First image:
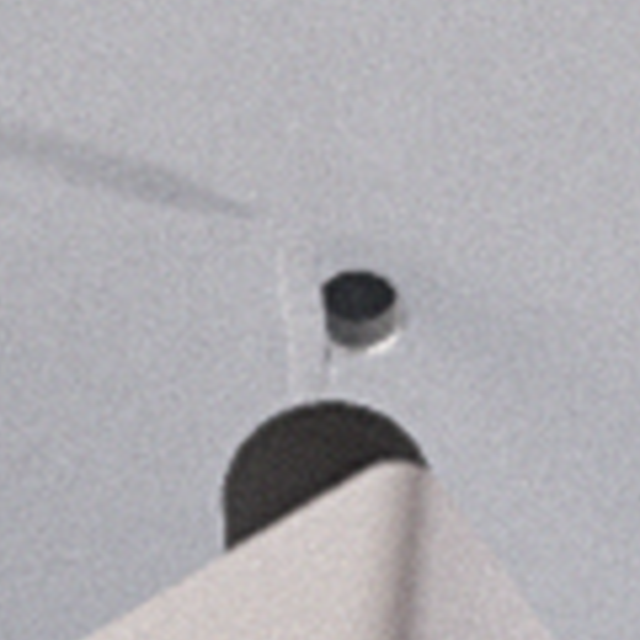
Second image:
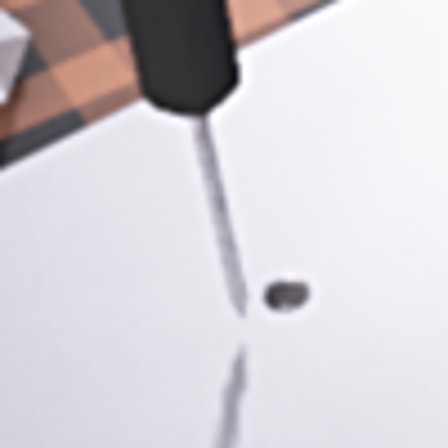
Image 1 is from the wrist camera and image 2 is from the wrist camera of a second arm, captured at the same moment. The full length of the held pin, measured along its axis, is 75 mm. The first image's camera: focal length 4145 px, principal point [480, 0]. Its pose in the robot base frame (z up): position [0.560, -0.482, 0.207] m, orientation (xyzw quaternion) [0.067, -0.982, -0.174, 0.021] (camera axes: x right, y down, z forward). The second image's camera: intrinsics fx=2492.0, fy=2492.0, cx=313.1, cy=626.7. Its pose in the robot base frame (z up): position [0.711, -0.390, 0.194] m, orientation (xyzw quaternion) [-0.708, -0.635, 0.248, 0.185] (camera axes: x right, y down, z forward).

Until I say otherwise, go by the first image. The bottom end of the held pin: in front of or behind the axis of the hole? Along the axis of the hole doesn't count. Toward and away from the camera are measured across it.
in front
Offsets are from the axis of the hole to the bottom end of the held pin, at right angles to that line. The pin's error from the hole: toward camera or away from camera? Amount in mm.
Toward camera, 4.3 mm.
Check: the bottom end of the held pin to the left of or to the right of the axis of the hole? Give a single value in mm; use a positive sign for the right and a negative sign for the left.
-3.2
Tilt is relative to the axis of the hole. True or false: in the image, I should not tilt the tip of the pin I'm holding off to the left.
True
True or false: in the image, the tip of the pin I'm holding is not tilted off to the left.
False
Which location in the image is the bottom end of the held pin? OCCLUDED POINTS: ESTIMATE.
[294, 236]
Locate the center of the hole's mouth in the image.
[357, 313]
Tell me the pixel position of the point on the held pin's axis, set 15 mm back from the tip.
[311, 370]
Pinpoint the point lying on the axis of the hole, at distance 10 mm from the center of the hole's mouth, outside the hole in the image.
[355, 404]
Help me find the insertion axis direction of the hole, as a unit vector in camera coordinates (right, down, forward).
[-0.02, -0.34, 0.94]
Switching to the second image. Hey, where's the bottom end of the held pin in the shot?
[243, 319]
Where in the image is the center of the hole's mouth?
[286, 294]
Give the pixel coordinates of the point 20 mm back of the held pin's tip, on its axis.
[206, 149]
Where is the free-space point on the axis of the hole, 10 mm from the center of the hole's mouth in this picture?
[272, 217]
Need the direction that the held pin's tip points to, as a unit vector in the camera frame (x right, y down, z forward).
[0.14, 0.63, 0.76]
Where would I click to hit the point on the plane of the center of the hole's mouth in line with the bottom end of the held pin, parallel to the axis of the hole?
[245, 328]
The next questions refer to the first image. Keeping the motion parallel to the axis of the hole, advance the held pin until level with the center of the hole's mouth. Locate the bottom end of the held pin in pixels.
[294, 226]
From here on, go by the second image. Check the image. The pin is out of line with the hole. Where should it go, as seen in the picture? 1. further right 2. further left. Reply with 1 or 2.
1
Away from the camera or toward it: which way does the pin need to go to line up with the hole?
away
